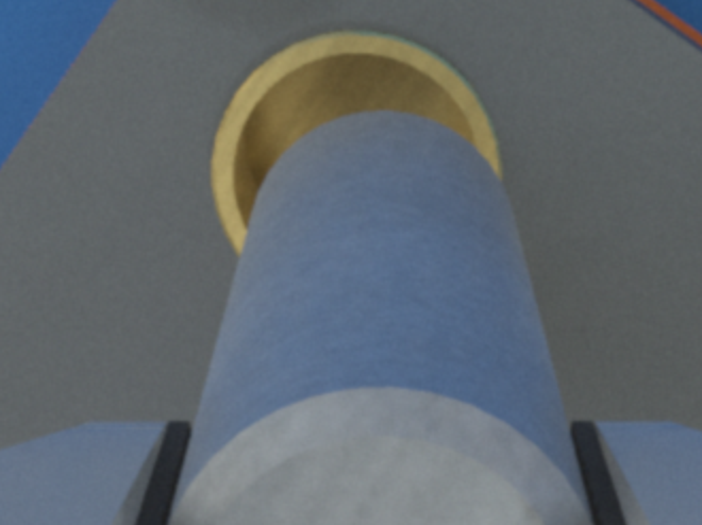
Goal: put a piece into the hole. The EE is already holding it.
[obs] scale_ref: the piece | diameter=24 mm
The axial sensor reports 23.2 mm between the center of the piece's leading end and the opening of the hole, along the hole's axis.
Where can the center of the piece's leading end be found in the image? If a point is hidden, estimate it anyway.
[382, 237]
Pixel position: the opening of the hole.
[356, 176]
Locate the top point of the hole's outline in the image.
[356, 52]
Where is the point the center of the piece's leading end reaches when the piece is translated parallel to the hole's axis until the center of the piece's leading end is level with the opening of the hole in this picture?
[382, 190]
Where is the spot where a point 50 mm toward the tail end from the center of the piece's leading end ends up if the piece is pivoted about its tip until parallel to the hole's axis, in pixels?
[382, 385]
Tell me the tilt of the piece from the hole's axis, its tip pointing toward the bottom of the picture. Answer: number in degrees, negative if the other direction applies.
-1
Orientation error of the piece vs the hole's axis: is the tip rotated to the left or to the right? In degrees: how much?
0°
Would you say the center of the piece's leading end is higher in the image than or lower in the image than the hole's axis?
lower
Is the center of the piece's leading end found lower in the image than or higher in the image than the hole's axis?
lower
